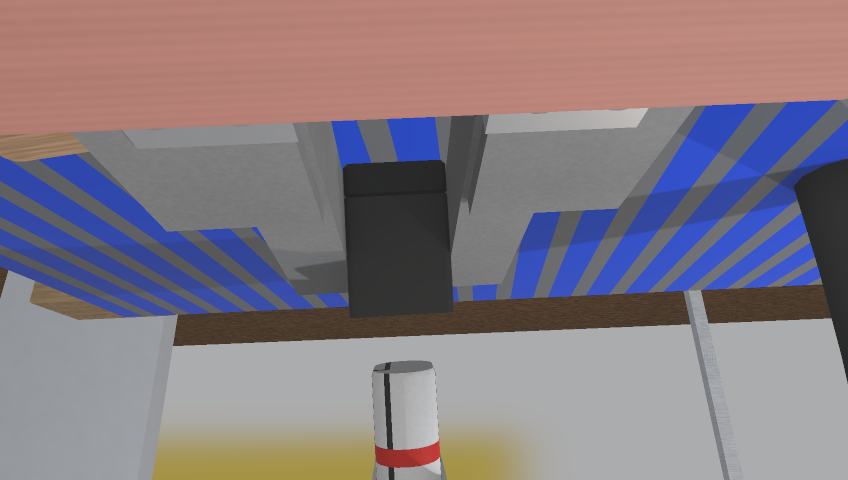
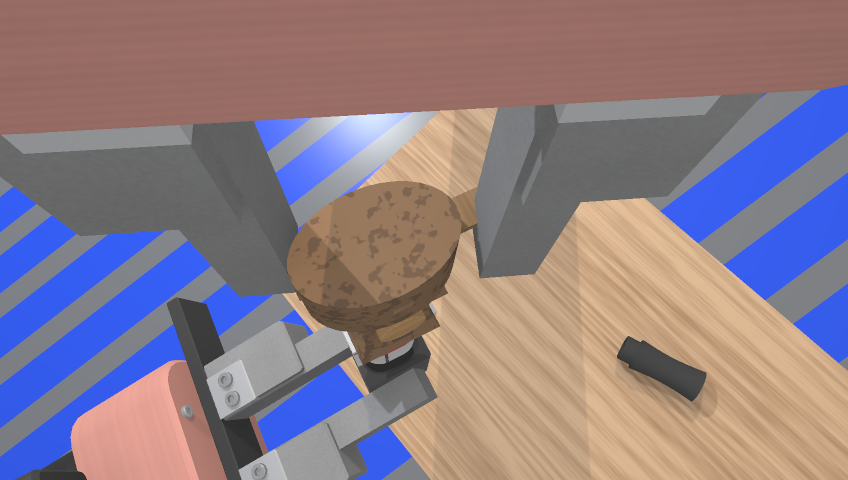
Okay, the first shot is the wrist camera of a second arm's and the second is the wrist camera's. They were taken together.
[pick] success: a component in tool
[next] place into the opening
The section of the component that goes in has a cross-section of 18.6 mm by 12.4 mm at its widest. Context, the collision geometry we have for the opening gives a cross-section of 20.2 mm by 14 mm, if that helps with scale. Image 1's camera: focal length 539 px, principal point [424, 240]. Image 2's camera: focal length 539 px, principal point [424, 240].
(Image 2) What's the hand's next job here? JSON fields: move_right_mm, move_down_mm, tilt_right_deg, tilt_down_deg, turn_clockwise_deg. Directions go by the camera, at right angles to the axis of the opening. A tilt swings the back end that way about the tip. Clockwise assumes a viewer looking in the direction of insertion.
{"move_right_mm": 0.2, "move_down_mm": -0.5, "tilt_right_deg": 0, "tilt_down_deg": 0, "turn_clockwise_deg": 0}
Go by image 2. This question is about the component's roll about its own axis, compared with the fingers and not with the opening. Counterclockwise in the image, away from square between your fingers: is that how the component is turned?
Yes
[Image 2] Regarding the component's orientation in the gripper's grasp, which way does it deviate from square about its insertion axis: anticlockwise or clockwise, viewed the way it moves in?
Anticlockwise
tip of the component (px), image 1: [403, 366]
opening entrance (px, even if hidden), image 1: [401, 312]
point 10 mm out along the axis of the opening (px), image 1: [404, 362]
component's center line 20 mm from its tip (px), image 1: [408, 469]
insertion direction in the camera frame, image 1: [-0.06, -0.99, 0.09]
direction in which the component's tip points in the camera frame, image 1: [-0.06, -0.99, 0.09]
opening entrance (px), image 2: [389, 348]
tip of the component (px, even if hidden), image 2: [387, 342]
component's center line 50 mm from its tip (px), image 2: [382, 298]
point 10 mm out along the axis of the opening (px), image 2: [388, 341]
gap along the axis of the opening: 10.8 mm
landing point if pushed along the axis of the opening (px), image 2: [388, 349]
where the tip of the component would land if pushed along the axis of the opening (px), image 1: [400, 312]
